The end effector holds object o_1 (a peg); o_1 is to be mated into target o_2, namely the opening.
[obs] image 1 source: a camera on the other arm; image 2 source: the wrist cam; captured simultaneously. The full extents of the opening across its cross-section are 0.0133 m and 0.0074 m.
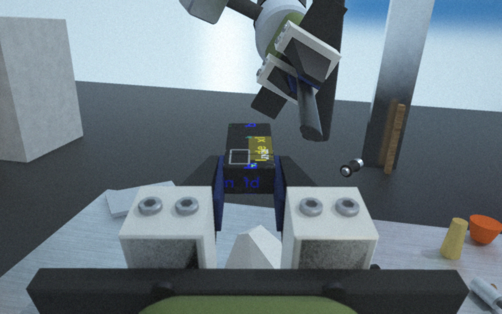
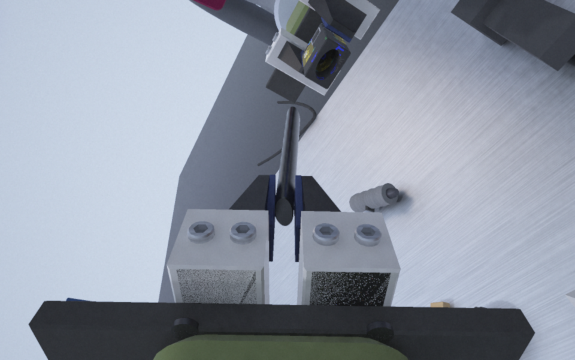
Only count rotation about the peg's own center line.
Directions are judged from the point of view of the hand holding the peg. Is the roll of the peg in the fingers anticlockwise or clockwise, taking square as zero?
Anticlockwise

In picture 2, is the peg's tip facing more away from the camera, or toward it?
Away

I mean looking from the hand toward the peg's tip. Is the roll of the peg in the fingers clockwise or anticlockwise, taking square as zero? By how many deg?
Anticlockwise, 4°
